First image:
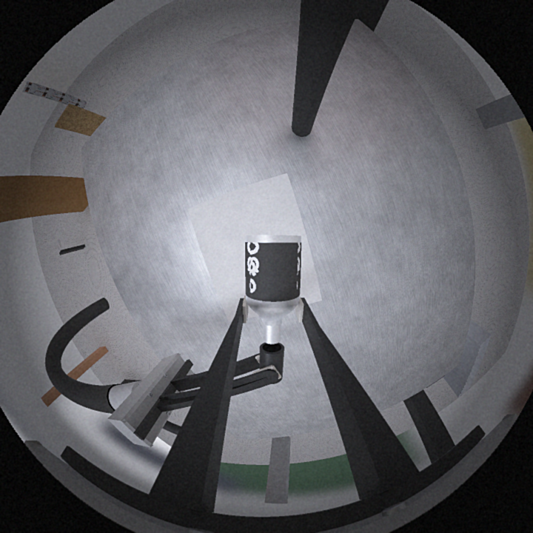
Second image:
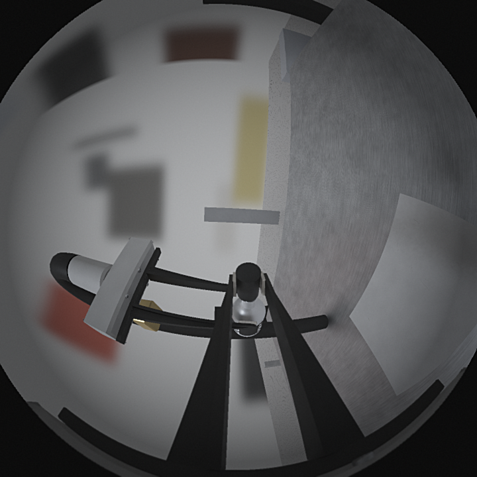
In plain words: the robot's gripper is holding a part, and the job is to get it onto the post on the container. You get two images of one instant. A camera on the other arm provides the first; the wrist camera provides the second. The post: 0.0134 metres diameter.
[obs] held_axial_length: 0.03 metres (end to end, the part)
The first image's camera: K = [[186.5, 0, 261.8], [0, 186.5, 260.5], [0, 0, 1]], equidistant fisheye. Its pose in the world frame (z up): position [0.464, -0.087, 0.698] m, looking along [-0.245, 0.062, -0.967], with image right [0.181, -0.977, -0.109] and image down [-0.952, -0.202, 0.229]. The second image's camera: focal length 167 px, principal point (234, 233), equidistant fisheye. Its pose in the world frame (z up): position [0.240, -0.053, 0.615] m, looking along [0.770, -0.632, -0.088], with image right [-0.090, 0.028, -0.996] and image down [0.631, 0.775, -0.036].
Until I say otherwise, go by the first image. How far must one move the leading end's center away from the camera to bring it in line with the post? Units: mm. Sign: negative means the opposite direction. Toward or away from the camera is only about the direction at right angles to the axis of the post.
1.5
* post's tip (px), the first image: (271, 339)
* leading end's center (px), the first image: (271, 347)
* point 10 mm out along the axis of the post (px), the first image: (271, 350)
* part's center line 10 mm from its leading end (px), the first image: (271, 358)
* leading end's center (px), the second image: (247, 292)
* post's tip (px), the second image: (249, 296)
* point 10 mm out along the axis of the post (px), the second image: (249, 290)
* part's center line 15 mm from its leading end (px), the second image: (248, 283)
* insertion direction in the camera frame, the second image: [0.03, 0.77, 0.64]
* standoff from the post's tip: 6.0 mm
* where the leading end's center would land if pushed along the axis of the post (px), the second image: (247, 295)
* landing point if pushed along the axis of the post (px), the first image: (272, 340)
